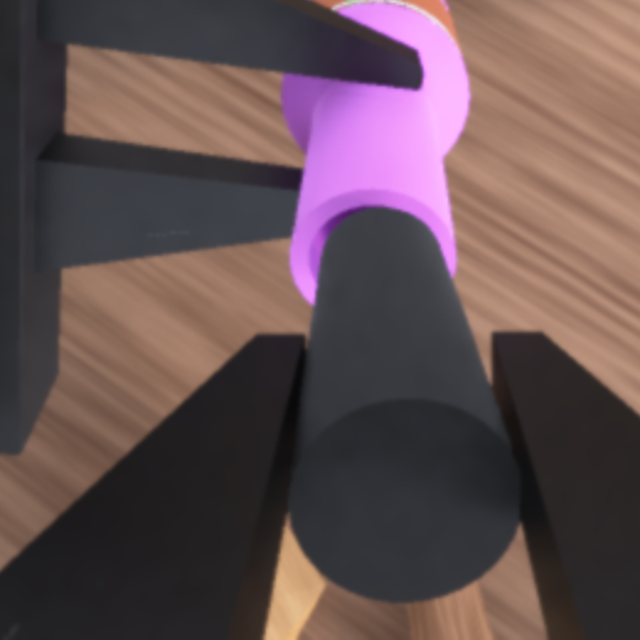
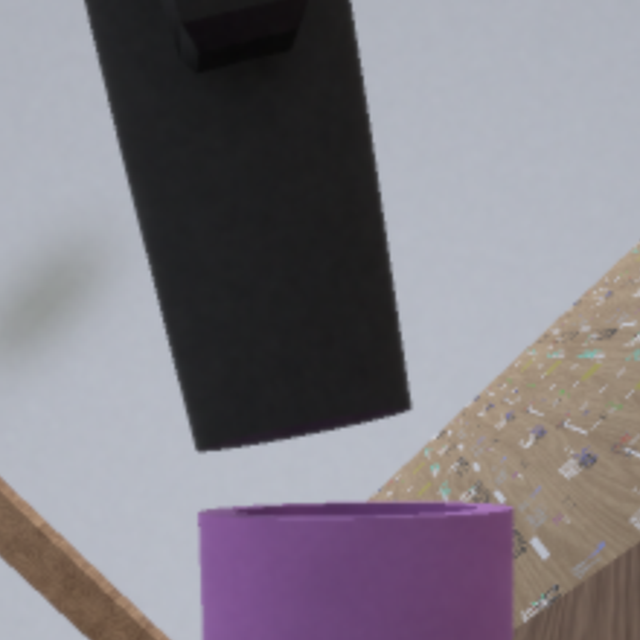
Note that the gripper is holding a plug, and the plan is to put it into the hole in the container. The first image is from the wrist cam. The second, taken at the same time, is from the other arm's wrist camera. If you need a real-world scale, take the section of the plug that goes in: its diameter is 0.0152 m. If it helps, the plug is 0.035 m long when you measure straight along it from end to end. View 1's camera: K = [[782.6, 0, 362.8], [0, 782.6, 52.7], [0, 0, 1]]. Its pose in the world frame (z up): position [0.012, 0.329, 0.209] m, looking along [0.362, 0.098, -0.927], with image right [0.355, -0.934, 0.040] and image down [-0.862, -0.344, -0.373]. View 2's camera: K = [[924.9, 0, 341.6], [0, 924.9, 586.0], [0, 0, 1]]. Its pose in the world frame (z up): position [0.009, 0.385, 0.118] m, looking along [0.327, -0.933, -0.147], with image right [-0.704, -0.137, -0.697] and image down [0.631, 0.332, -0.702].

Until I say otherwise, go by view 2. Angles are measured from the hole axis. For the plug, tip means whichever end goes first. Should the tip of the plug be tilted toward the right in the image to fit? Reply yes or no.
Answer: no

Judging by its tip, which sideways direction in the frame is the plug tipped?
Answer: Right

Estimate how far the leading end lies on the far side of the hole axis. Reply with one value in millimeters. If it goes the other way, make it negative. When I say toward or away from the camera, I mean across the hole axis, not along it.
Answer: +0.6
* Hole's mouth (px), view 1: [372, 260]
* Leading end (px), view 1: [381, 265]
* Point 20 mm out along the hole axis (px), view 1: [371, 388]
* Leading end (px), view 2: [304, 430]
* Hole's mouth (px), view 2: [355, 508]
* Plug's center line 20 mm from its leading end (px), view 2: [239, 104]
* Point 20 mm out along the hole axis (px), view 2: [351, 178]
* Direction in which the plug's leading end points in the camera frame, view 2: [0.19, 0.97, 0.12]
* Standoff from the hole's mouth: 5.0 mm
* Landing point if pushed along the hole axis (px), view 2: [306, 509]
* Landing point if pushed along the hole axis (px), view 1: [381, 239]
